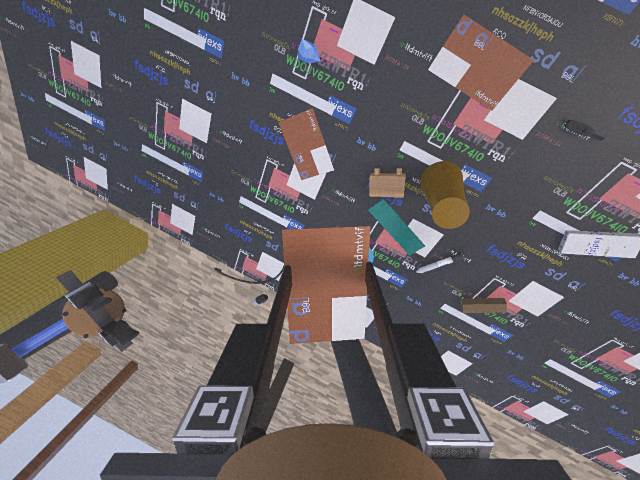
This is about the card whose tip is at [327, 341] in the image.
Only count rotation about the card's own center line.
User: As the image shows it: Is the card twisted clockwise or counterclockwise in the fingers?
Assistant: Counterclockwise
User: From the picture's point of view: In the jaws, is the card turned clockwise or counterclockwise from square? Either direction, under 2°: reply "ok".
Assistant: Counterclockwise
